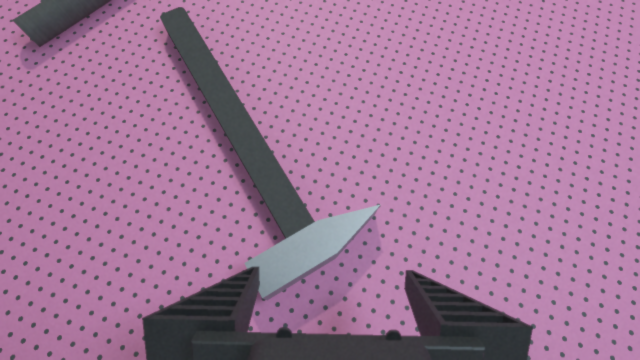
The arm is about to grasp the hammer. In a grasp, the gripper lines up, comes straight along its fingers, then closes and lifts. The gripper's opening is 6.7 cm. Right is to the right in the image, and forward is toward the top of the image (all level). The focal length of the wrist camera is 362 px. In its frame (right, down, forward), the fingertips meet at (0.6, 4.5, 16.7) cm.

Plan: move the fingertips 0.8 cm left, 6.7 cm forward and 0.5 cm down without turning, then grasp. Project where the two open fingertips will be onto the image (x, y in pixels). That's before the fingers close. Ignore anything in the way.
(253, 150) and (377, 153)

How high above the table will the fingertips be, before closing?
4.6 cm

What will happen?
The fingers miss it, and close on air.
